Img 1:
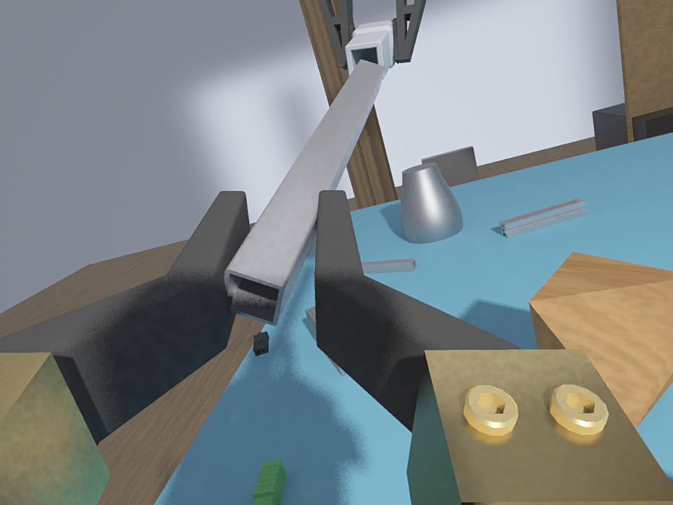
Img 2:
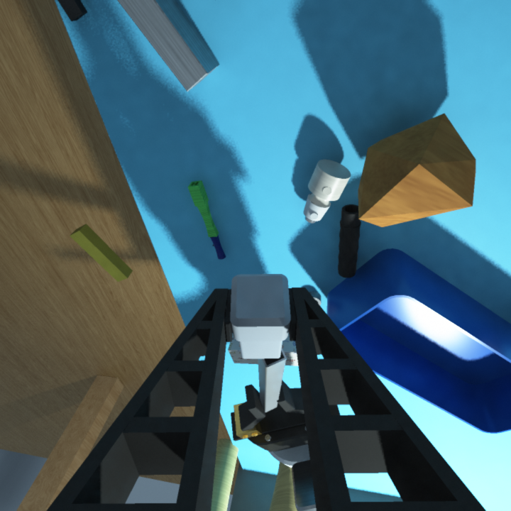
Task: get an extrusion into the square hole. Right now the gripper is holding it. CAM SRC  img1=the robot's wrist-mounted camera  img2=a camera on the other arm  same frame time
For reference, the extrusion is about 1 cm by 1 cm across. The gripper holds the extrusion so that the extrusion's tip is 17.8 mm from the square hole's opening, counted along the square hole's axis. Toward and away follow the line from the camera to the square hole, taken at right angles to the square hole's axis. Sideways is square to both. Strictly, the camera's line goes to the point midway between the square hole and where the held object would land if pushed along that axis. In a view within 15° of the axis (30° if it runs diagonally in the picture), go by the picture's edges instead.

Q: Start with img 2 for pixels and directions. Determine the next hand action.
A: Roll the extrusion 23° counterclockwise, as seen from its back end. Shift the extrusion 5 mm left and 1 mm closer to the camera. Then guide it straight in.
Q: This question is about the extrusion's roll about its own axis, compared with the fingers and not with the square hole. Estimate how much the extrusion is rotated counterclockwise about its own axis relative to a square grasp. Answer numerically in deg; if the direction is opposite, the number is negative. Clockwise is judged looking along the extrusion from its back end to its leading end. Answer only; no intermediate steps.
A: -13
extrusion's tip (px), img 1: [369, 76]
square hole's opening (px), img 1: [364, 63]
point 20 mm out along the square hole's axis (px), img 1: [355, 77]
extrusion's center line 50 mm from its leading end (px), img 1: [341, 129]
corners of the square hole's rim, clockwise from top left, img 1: [350, 51], [376, 47], [378, 74], [354, 77]
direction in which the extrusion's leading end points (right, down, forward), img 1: [0.22, -0.61, 0.76]
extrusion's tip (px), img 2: [271, 352]
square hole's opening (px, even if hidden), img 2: [260, 340]
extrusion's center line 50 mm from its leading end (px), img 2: [269, 380]
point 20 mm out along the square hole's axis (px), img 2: [261, 356]
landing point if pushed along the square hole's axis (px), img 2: [272, 337]
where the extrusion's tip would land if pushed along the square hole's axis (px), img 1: [376, 63]
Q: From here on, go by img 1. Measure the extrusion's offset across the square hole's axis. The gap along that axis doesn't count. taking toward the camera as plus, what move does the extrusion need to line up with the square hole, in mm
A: -2 mm
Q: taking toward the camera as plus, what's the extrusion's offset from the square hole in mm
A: +2 mm
